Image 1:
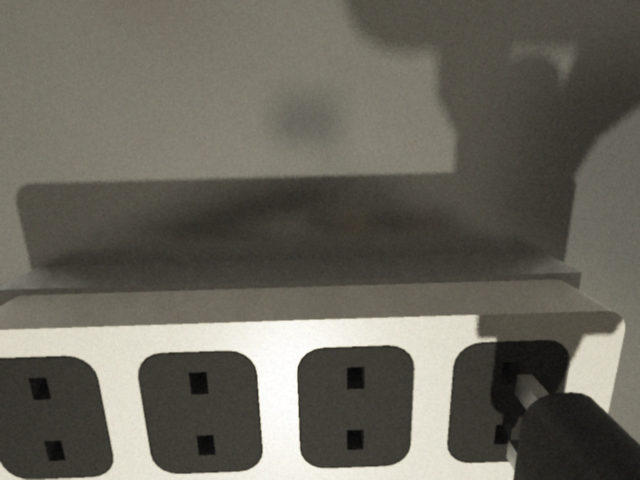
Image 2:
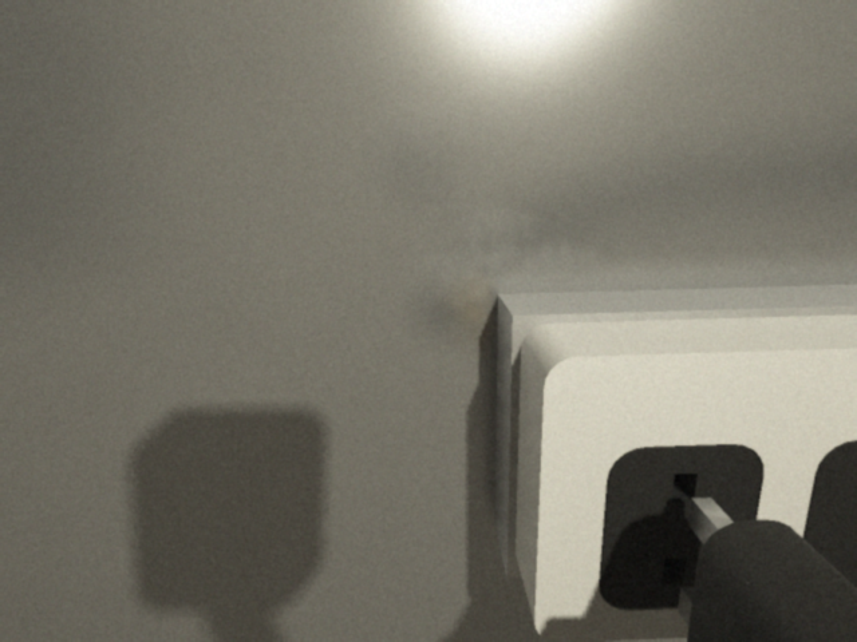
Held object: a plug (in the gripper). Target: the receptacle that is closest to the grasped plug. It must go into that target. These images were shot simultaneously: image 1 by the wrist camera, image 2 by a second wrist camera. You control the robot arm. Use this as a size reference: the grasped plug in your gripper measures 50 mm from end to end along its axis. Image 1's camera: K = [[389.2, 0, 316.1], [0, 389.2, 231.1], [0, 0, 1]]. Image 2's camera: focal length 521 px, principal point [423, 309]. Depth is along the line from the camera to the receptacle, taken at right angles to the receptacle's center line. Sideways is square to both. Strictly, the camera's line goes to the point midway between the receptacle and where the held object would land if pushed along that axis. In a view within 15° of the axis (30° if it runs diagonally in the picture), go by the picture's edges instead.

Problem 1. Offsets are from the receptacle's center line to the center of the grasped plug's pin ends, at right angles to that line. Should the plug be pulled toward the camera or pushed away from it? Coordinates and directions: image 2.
pulled

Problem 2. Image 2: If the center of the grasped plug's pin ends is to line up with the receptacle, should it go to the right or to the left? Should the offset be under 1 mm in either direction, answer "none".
none

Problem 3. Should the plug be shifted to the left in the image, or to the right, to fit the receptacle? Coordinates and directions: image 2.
It should be shifted to the right.

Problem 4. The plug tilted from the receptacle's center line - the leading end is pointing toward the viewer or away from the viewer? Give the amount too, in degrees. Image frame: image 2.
0 deg
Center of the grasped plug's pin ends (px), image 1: [517, 416]
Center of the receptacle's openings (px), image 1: [506, 404]
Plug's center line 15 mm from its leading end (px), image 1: [548, 459]
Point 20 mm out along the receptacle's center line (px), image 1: [545, 458]
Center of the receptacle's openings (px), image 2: [679, 531]
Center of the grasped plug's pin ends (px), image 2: [692, 554]
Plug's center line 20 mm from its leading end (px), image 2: [751, 634]
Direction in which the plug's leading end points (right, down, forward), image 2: [-0.02, -0.25, 0.97]
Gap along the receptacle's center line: 6.1 mm
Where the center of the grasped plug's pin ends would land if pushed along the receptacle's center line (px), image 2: [678, 535]
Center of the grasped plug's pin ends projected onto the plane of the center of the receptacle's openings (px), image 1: [507, 401]
